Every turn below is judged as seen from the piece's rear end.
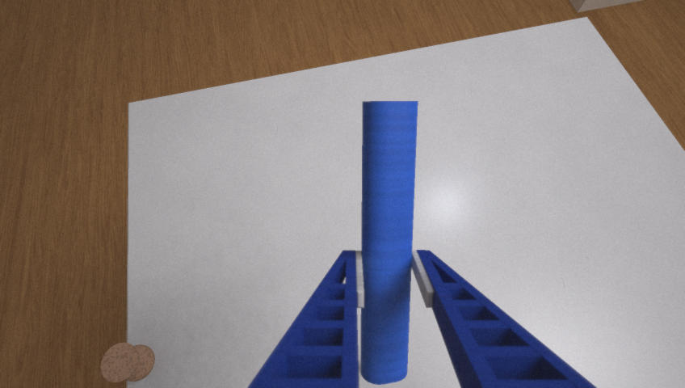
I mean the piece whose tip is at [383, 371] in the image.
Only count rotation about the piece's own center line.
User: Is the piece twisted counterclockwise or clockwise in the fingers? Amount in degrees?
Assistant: 16° counterclockwise

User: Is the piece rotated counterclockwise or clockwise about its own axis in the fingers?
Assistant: Counterclockwise
